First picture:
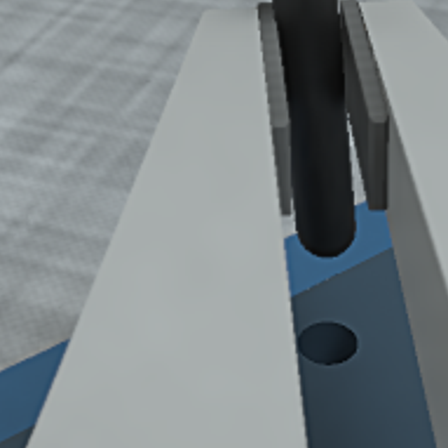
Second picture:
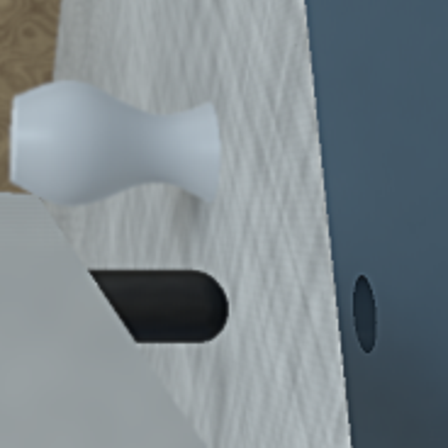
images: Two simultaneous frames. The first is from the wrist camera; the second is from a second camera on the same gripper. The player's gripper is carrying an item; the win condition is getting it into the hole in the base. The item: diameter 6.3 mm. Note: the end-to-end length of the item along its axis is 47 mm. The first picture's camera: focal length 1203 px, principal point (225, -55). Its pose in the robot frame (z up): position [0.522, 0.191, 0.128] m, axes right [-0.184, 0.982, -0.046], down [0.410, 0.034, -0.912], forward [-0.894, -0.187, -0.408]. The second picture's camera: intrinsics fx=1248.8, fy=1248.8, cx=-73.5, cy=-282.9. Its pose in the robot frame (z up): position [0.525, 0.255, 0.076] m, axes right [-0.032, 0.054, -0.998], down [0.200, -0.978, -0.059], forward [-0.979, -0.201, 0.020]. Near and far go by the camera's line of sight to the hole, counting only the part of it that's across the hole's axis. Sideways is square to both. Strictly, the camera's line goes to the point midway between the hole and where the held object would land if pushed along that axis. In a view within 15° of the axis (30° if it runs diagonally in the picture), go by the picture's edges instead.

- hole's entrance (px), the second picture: (364, 313)
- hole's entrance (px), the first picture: (327, 342)
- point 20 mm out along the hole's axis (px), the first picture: (325, 191)
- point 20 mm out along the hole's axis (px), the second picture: (150, 299)
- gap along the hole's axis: 13 mm
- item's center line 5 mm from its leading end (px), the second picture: (174, 306)
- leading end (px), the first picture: (328, 250)
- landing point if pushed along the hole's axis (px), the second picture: (366, 315)
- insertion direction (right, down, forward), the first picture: [0.05, 0.91, 0.41]
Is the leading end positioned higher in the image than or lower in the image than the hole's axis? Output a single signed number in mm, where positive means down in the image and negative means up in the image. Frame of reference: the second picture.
0
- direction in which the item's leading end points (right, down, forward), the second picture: [1.00, 0.00, -0.02]
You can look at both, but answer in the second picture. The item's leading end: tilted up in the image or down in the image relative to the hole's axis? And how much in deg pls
3° up
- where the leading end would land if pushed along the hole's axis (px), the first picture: (329, 347)
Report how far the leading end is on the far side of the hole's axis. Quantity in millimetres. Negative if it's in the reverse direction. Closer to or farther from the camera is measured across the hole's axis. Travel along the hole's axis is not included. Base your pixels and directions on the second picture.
-1
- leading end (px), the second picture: (227, 306)
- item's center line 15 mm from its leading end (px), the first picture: (317, 129)
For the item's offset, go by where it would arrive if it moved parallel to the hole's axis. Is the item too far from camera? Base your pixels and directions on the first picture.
No
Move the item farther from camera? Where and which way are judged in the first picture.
Yes
